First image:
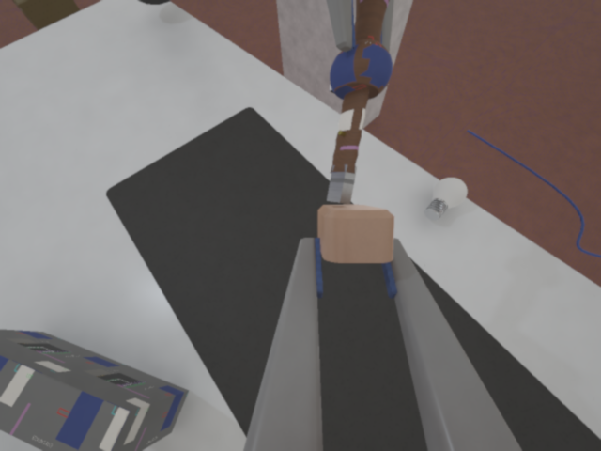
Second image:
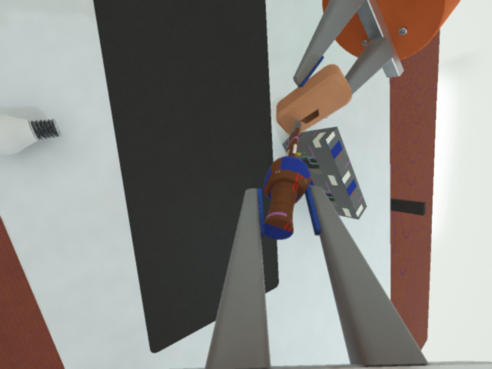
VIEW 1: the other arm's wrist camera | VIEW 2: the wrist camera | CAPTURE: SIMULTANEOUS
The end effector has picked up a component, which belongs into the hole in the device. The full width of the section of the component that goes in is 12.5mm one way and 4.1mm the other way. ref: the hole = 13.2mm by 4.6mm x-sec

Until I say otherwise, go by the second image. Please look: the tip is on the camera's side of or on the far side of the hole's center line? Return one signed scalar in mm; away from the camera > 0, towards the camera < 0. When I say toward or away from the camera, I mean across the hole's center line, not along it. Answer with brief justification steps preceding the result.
The second image: tip at (295, 127), hole at (310, 117)
The first image: tip at (336, 202), hole at (338, 206)
Let g be the gap along the axis, d the offset away from the second image's camera, and s the offset to the right in the second image
s ≈ -9.8 mm
In the second image it looks 3.8 mm out along the axis: 0.55 g + 0.83 d + 0.05 s = 3.8
In the first image it looks 1.8 mm out along the axis: 1.0 g + 0.02 d - 0.04 s = 1.8
Solving: g = 1.3 mm, d = 4.3 mm
Answer: 4.3
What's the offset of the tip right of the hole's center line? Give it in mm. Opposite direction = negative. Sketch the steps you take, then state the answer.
Tip at (295, 127), hole at (310, 117)
Gap along the axis ≈ 1.2 mm
Pushed straight in, it lands at (295, 126)
Its miss has a component of 15.7 px left
Scale that way ≈ 1.6 px/mm
Offset = 15.7 / 1.6 = 9.8 mm
Answer: -9.8
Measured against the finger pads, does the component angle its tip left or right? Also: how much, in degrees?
16° right
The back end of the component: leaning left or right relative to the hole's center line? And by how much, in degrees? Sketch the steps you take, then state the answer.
Tip at (295, 127)
50 mm back along its center line: (287, 176)
If it were straight, that would be at (300, 184)
The difference has a component of 11.6 px left
At about 1.99 px/mm, that's 11.6 / 1.99 = 5.8 mm
Its back end leans asin(5.8 / 50) = 7° that way, so its tip points right
Answer: 7° left
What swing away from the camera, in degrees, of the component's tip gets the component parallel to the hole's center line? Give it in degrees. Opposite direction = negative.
-7
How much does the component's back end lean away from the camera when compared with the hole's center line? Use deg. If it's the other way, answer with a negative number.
-7
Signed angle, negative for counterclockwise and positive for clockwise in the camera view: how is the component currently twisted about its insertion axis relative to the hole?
-35°
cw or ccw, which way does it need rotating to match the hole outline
cw
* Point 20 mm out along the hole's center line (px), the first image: (339, 154)
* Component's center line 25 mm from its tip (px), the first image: (347, 143)
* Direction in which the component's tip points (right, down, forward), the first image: [-0.16, 0.98, 0.09]
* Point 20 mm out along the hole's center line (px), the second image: (313, 137)
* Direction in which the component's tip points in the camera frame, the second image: [0.25, -0.69, 0.68]
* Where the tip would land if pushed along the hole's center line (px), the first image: (336, 205)
